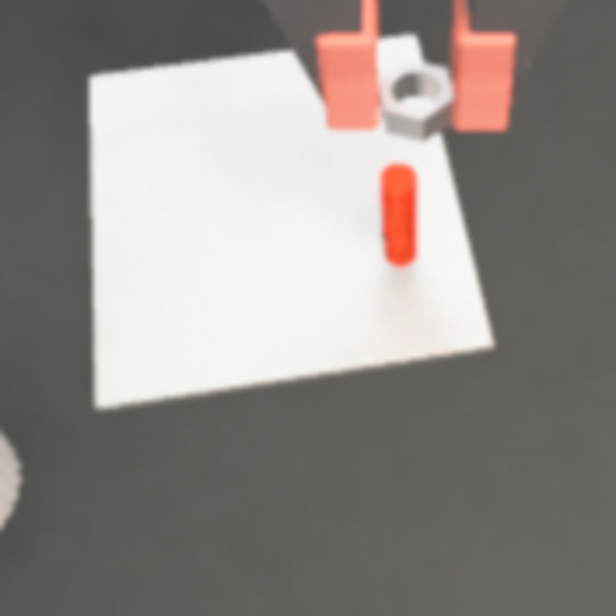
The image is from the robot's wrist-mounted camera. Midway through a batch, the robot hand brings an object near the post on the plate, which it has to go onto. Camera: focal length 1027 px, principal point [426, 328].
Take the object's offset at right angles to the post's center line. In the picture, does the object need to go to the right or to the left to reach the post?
It needs to go to the left.
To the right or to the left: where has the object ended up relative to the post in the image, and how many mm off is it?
To the right, 3 mm
